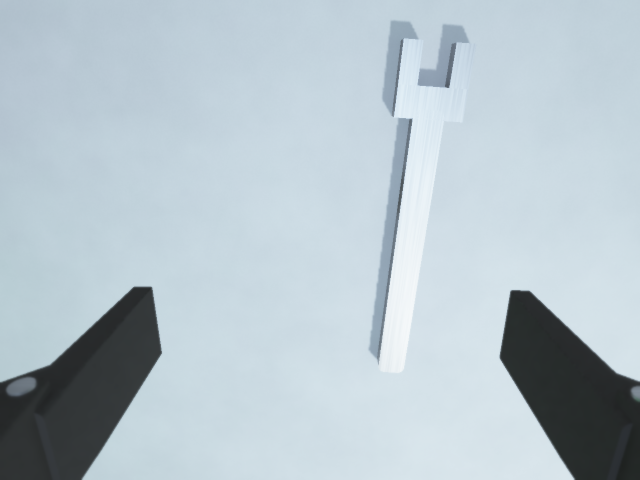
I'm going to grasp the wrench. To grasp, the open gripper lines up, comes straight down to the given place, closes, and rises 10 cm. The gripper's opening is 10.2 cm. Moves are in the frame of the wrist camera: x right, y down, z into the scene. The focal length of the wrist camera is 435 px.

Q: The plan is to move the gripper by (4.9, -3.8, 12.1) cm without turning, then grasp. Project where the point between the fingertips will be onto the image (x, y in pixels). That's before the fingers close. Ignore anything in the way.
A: (410, 216)

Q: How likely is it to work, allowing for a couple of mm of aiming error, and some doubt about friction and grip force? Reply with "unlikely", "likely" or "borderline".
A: likely

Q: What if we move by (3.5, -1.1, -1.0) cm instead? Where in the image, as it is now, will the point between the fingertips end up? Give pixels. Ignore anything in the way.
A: (459, 288)

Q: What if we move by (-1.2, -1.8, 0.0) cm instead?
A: (287, 262)

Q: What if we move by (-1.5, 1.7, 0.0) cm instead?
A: (277, 380)

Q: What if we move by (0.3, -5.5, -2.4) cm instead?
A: (343, 113)

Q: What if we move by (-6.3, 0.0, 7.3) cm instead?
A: (188, 293)

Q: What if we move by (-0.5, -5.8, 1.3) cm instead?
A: (312, 135)

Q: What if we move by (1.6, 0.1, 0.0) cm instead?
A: (384, 328)

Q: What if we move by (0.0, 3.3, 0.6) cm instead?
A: (328, 426)
